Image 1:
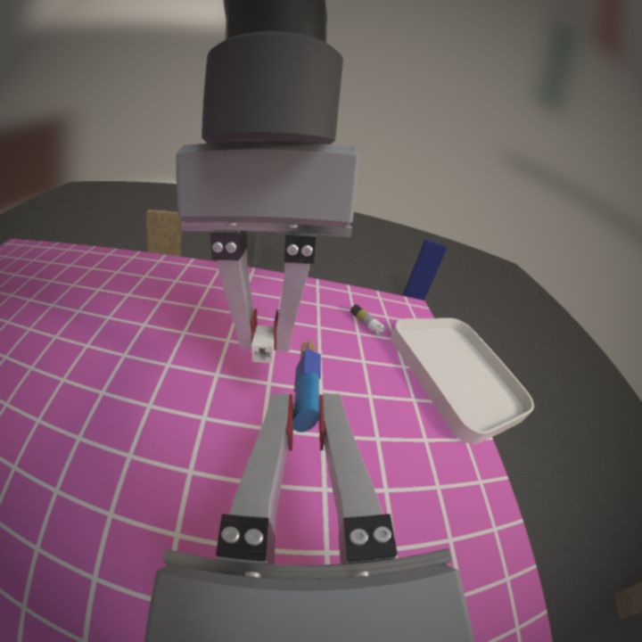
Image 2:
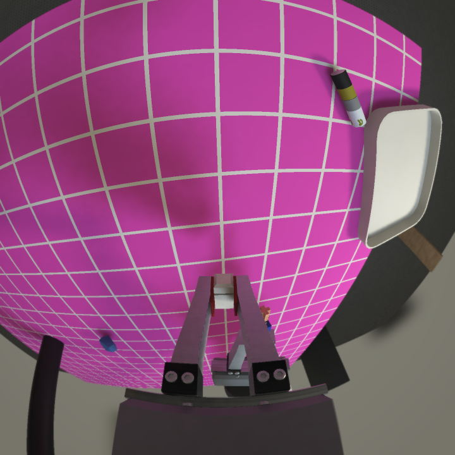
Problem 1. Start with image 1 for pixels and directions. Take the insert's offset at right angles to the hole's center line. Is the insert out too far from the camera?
No
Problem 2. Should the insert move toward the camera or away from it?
away
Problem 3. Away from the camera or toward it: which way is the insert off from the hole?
toward
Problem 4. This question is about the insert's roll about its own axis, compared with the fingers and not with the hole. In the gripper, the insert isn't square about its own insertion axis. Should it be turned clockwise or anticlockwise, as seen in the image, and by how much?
anticlockwise, 22.7°
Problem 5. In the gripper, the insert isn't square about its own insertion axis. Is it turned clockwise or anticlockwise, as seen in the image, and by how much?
clockwise, 22.7°
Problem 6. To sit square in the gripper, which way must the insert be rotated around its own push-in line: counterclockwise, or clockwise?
It must be rotated counterclockwise, by 22.7 degrees.
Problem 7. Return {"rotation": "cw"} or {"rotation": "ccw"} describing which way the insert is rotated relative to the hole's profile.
{"rotation": "cw"}
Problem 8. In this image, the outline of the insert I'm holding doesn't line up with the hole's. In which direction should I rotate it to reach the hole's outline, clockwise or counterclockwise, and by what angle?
Counterclockwise, 19.5°.
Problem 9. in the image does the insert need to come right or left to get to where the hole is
left
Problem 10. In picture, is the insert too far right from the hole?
Yes
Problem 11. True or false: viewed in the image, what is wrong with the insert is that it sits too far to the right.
True
